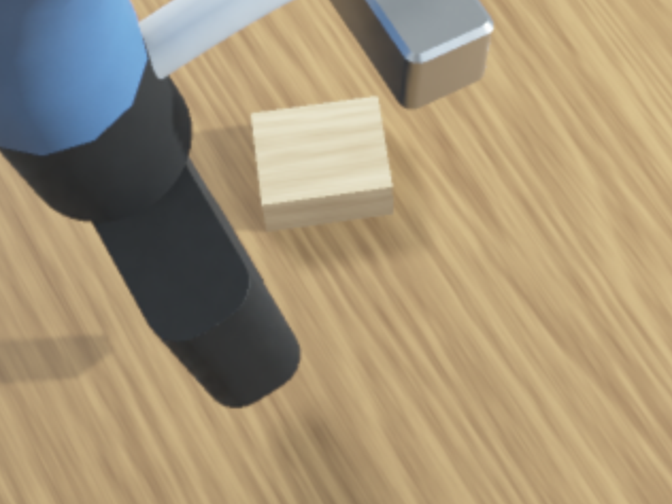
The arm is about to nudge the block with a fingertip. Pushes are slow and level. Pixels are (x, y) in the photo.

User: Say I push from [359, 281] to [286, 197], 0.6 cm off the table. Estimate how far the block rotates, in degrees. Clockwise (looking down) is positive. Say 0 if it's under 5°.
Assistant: 21
